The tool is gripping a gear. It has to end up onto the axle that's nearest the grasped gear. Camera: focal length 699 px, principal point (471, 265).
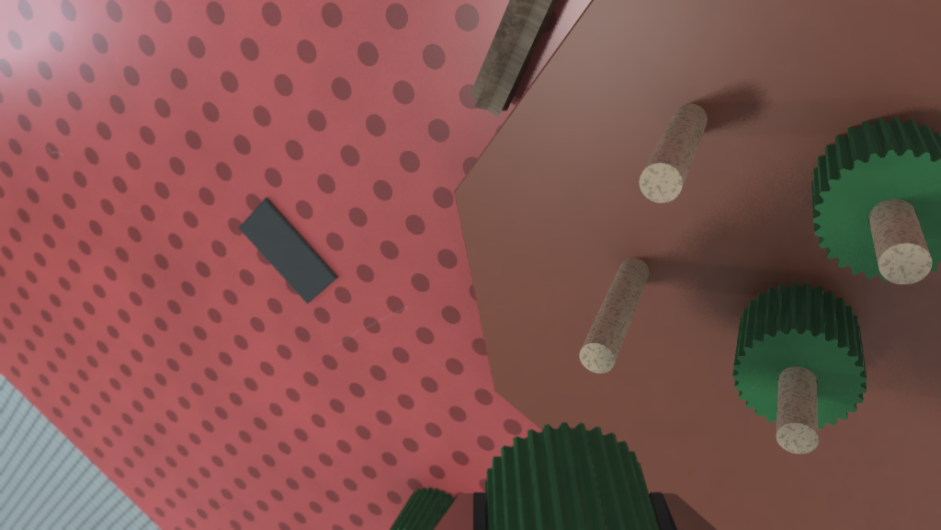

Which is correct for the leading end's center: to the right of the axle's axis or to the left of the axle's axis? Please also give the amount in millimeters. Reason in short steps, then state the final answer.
Leading end at (563, 482), axle at (596, 358)
Gap along the axis ≈ 37.2 mm
Pushed straight on, it lands at (608, 368)
Its miss has a component of 14.3 px right
Scale that way ≈ 4.54 px/mm
Offset = 14.3 / 4.54 = 3.1 mm
Final answer: Right, 3.1 mm
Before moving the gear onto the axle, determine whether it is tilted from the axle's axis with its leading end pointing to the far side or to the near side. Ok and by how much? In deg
Far side, 5°
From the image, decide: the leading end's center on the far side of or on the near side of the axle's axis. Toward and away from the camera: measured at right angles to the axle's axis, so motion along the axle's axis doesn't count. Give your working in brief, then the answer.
Leading end at (563, 482), axle at (596, 358)
Gap along the axis ≈ 37.2 mm
Pushed straight on, it lands at (608, 368)
Its miss has a component of 4.4 px to the far side
Scale that way ≈ 3.54 px/mm
Offset = 4.4 / 3.54 = 1.2 mm
Final answer: Far side
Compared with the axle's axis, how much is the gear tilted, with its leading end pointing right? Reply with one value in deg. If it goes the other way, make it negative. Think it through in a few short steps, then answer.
Leading end at (563, 482)
10 mm back along its center line: (570, 526)
If it were straight, that would be at (547, 523)
The difference has a component of 22.5 px right
At about 6.06 px/mm, that's 22.5 / 6.06 = 3.7 mm
Its back end leans asin(3.7 / 10) = 22° that way, so its leading end points left
Final answer: -22
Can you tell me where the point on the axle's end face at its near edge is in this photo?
(602, 344)
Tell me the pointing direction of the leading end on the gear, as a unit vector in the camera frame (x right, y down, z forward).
[0.00, -0.48, 0.88]
